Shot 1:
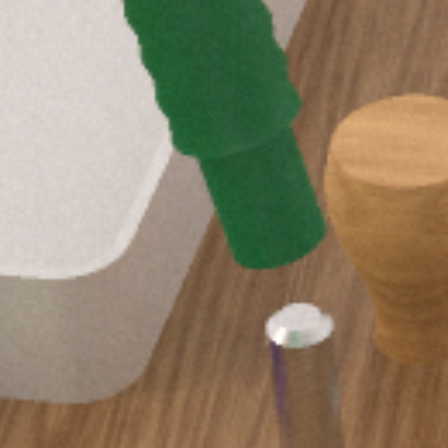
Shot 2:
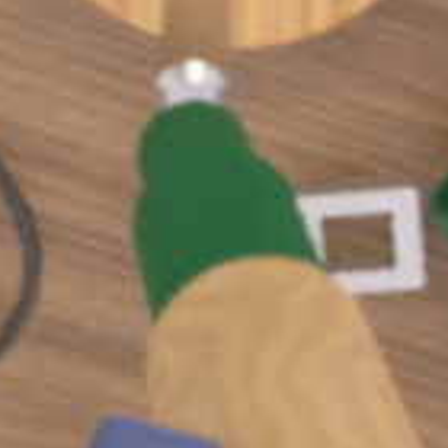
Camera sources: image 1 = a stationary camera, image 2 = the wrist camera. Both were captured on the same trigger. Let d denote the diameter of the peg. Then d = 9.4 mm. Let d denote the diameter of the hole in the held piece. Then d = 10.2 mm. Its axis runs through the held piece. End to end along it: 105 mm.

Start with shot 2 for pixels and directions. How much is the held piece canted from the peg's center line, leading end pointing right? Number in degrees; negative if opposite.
-8.5
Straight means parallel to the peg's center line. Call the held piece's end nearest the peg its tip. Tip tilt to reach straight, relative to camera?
11.4° toward the camera.
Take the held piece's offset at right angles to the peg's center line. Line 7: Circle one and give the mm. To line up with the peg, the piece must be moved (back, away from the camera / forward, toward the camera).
Back, away from the camera, 1.5 mm
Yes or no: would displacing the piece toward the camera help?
No
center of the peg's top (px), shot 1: (298, 317)
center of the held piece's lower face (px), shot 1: (280, 242)
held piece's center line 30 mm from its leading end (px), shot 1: (214, 61)
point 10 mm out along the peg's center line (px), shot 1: (293, 261)
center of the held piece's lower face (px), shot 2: (192, 151)
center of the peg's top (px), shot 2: (191, 101)
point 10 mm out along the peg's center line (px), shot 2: (188, 145)
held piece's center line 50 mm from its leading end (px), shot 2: (258, 355)
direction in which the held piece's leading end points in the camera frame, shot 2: [-0.14, -0.37, 0.92]
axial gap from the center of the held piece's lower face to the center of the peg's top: 13.4 mm
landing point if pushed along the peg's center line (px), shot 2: (196, 91)
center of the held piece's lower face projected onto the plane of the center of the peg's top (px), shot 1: (287, 317)
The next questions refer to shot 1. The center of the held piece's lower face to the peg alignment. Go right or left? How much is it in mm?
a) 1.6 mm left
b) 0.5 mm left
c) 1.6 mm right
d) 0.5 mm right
c
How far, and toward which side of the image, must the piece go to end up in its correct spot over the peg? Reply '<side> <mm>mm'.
right 1.6mm
